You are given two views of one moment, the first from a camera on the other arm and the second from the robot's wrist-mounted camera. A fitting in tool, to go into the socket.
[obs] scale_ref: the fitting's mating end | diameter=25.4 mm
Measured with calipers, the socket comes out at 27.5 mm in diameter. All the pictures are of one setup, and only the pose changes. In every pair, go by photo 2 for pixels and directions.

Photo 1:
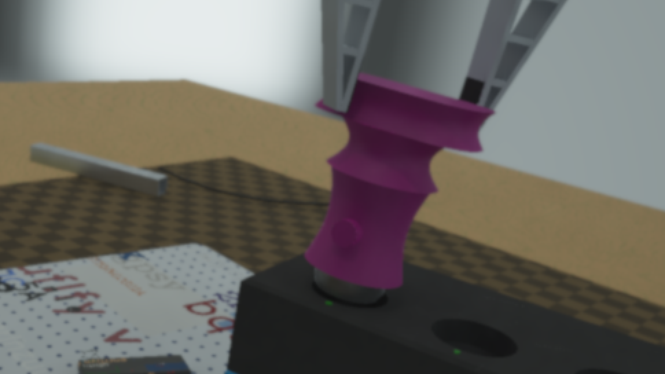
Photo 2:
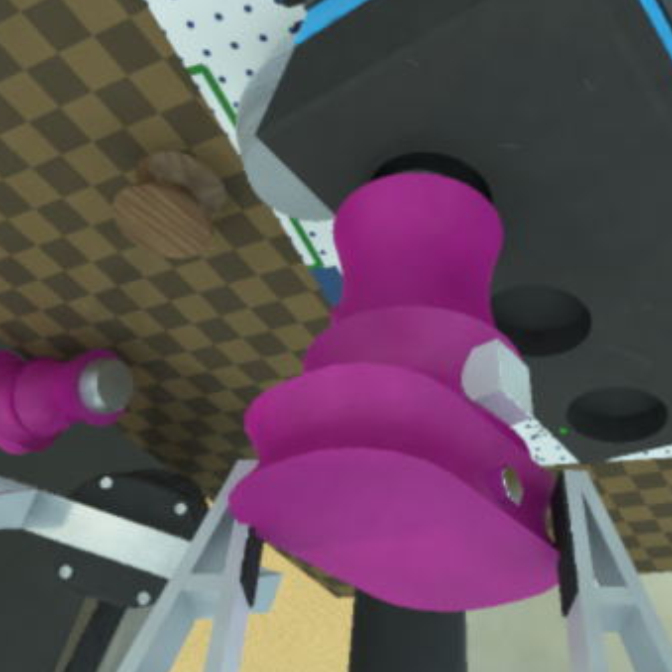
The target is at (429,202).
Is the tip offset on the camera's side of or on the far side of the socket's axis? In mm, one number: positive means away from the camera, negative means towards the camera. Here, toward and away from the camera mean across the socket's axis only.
1.3

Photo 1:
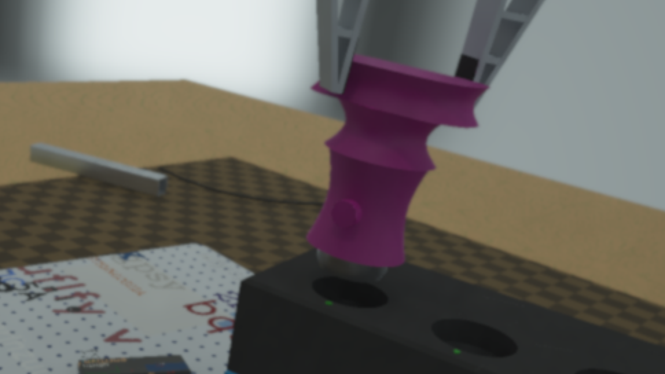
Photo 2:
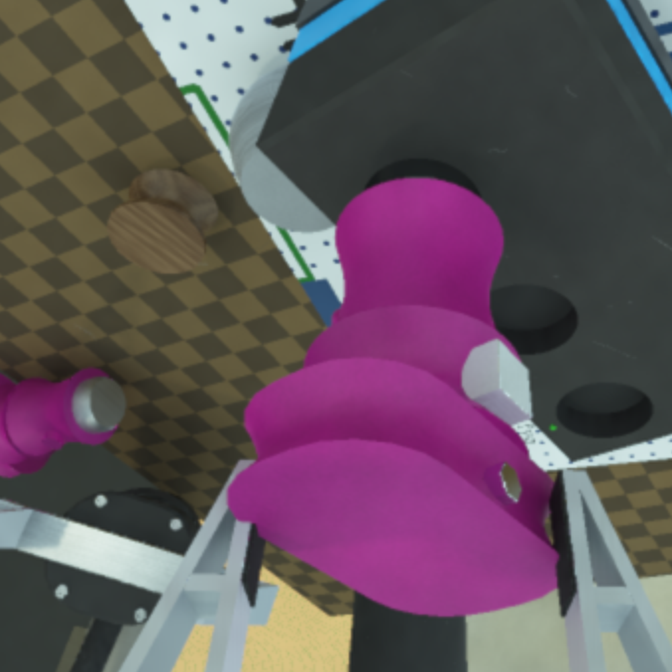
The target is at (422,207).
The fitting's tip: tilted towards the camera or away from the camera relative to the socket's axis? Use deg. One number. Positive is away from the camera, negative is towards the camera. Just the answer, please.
0
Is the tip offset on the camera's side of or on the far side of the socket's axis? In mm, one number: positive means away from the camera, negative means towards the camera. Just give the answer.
-3.4

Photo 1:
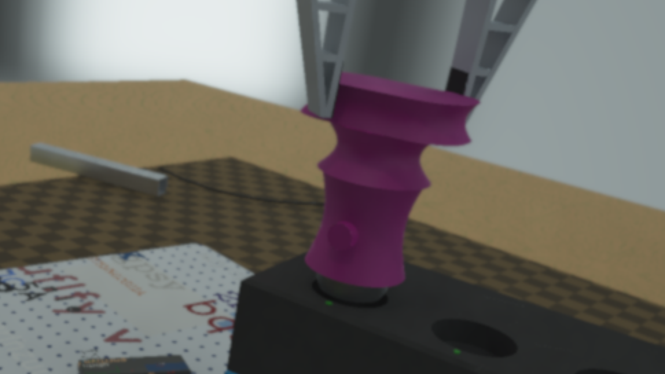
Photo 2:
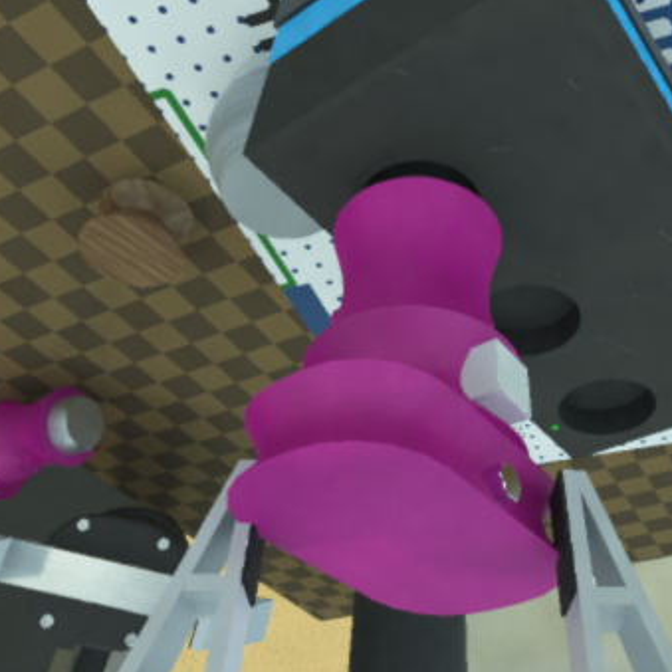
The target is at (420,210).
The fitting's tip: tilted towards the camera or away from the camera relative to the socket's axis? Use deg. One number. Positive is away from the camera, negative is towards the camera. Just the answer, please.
0
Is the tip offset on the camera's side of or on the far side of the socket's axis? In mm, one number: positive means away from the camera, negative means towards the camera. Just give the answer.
0.4

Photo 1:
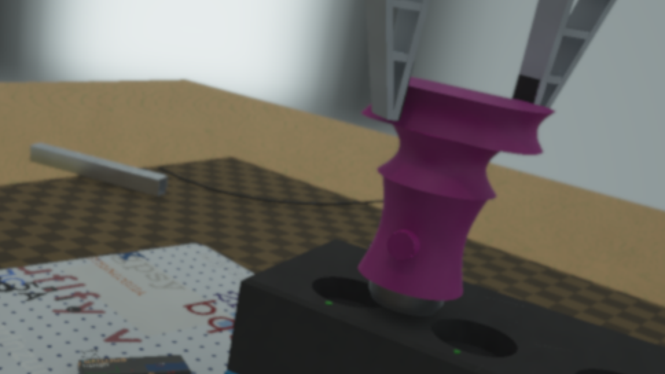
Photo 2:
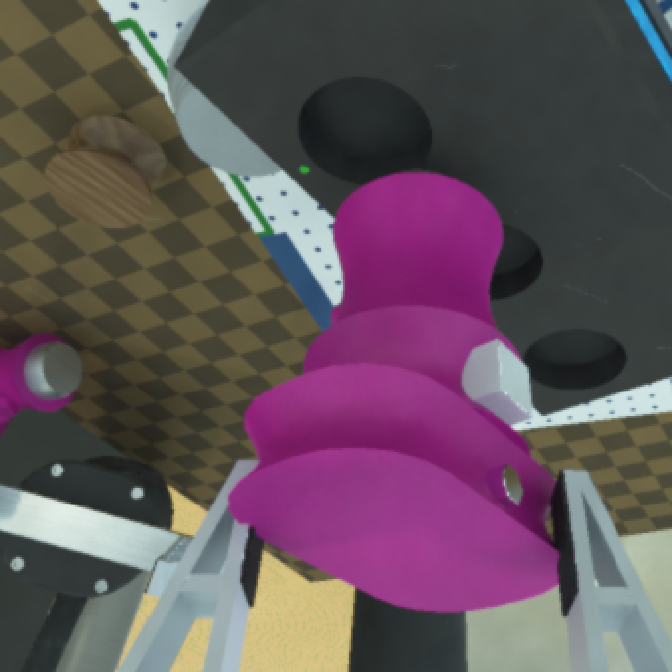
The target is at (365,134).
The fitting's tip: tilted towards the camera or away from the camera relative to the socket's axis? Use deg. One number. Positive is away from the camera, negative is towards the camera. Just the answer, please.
0
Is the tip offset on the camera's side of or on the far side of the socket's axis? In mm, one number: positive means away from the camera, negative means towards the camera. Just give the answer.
15.3

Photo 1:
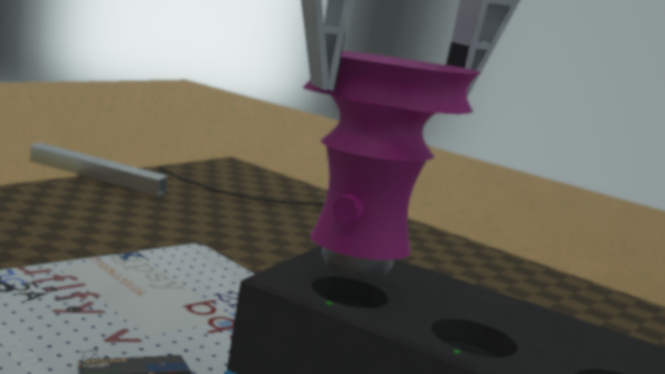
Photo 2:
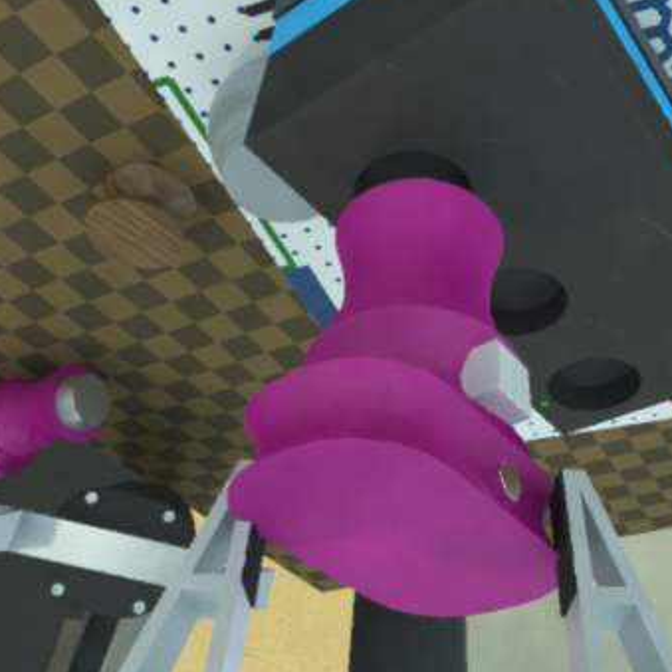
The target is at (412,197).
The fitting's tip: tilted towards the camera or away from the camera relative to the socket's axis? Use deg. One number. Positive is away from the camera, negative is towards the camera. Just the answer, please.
2
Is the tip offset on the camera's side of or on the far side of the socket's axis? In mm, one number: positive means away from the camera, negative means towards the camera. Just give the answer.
-2.4

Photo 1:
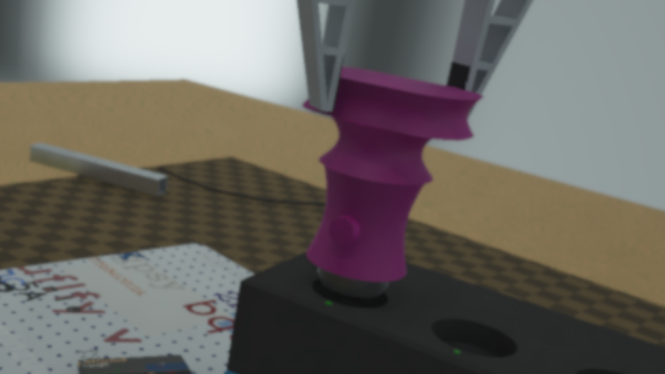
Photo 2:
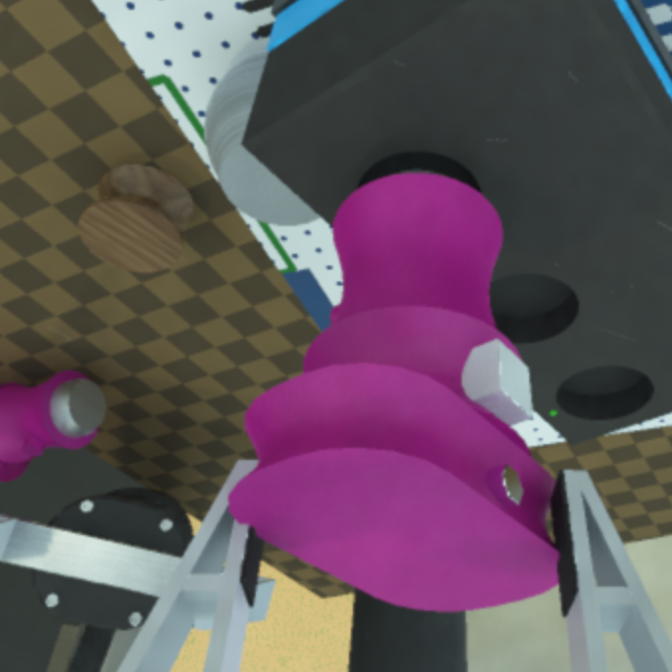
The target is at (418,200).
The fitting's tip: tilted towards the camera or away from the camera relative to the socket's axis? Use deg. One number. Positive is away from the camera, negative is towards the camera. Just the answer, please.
0
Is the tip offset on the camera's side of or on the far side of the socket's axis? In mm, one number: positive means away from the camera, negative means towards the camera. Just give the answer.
0.0
